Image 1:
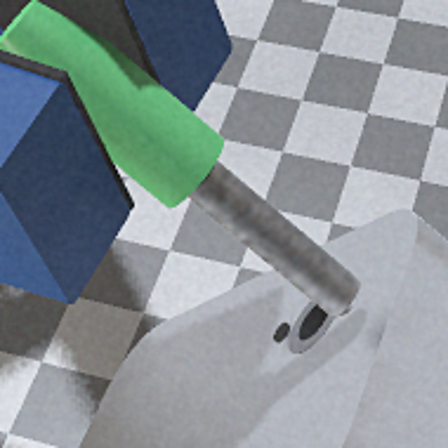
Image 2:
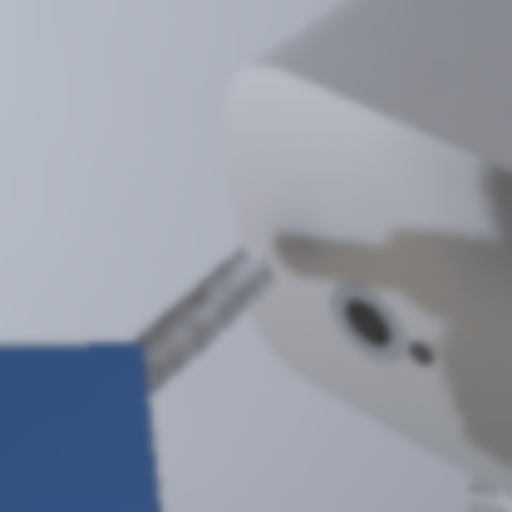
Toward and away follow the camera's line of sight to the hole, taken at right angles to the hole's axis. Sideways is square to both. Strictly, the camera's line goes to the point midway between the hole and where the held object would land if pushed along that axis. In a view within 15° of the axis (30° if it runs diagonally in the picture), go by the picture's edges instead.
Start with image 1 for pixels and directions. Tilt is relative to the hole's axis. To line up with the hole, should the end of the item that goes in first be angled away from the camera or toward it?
away

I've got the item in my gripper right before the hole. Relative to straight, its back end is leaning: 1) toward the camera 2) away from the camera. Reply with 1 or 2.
2

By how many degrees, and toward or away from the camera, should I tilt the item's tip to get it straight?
2 degrees, away from the camera.

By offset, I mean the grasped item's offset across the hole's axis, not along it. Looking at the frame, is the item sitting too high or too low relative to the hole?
Too high

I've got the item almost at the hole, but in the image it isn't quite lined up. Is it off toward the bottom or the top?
top

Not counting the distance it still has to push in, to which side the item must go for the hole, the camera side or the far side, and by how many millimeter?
To the far side, 8.5 mm.

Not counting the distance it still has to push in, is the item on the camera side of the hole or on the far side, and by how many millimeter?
On the camera side, 8.5 mm.

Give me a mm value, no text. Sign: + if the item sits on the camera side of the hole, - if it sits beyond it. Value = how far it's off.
8.5
